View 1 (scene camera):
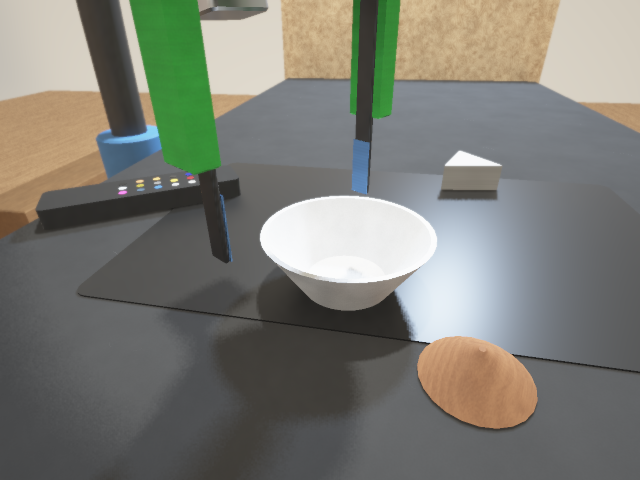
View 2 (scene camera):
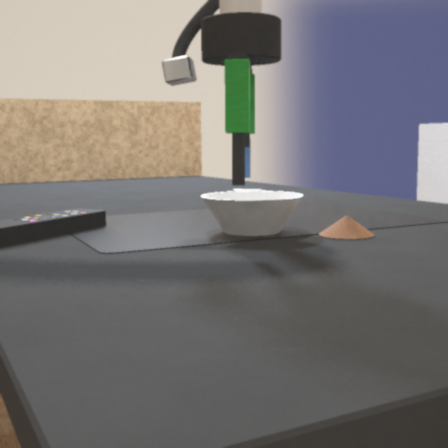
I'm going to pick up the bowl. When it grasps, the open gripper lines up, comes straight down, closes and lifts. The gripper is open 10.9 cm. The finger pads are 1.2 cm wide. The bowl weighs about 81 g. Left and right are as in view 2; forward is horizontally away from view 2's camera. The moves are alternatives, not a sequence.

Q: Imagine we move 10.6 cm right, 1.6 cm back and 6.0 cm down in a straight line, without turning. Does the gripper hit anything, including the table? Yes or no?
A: Yes

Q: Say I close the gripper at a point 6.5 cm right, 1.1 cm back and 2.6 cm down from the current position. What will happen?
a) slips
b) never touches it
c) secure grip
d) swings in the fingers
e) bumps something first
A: e

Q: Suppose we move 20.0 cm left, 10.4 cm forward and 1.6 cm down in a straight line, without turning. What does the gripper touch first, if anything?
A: Nothing
